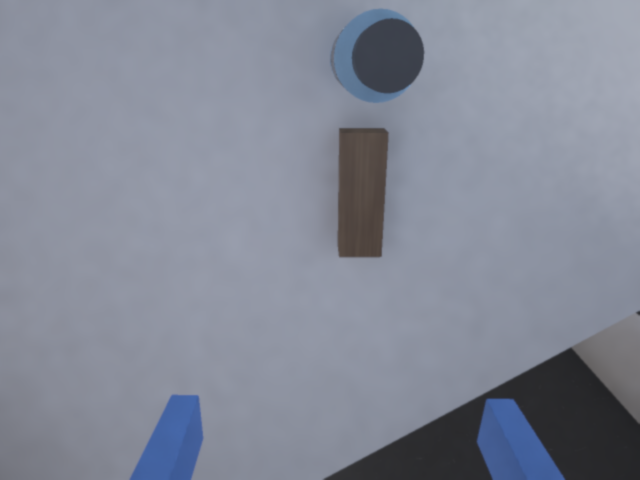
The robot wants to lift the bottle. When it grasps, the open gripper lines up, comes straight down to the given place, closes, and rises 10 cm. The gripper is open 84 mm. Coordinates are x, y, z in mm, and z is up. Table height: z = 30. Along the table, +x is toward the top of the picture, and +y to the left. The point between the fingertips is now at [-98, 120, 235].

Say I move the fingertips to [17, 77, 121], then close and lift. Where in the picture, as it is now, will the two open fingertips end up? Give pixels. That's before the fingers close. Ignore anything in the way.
[335, 17] and [525, 22]

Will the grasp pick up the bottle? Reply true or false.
false

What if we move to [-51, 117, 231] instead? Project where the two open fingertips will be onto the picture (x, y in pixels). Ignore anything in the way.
[198, 271] and [514, 277]

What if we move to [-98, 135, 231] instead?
[154, 410] and [429, 413]

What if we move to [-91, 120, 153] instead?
[242, 272] and [422, 275]

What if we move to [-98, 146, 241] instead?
[105, 434] and [399, 438]
